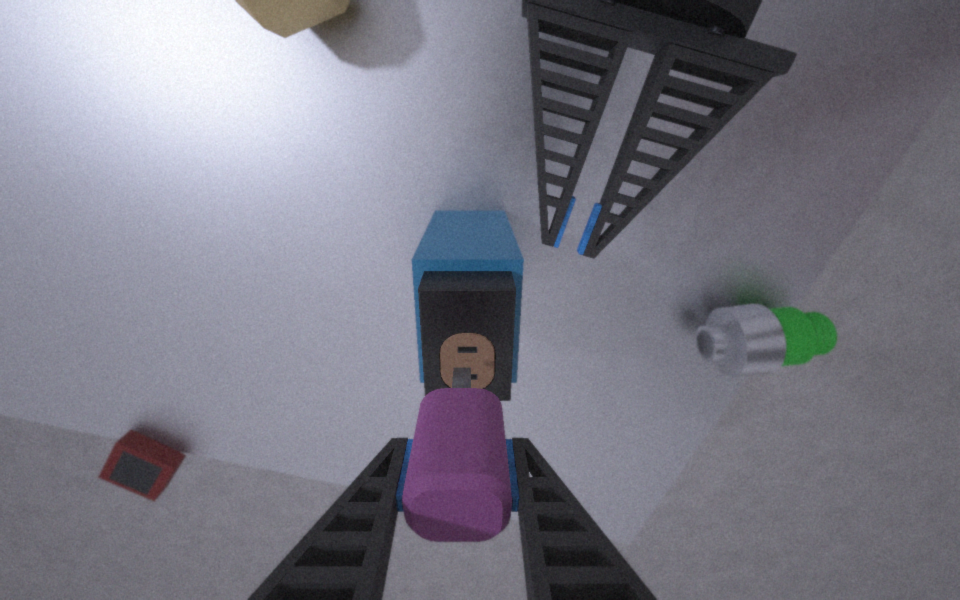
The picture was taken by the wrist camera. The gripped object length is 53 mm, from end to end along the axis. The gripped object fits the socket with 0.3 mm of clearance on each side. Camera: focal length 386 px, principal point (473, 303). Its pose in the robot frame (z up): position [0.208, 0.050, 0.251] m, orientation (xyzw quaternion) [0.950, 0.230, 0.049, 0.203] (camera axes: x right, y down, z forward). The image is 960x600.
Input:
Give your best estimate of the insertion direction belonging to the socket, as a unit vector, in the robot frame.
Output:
[0.00, 0.00, -1.00]

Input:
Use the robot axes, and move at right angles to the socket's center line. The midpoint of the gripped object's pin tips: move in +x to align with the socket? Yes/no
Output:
Yes

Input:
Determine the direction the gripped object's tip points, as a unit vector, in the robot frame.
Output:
[0.00, 0.00, -1.00]

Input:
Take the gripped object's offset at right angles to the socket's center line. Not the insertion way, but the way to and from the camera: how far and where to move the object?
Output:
1.1 mm closer to the camera

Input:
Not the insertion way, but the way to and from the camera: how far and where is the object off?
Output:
1.1 mm too far from the camera

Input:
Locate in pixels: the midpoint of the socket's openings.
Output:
(467, 363)

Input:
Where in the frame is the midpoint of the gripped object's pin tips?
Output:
(462, 383)

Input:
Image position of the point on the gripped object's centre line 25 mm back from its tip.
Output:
(460, 432)

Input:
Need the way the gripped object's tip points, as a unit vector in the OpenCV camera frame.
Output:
[0.00, -0.41, 0.91]

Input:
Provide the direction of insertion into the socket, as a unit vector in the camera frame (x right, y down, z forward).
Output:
[0.00, -0.41, 0.91]

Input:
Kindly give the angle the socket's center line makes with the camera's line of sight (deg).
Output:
33.1

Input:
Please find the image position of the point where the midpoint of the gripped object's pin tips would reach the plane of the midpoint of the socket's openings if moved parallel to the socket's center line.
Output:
(463, 365)
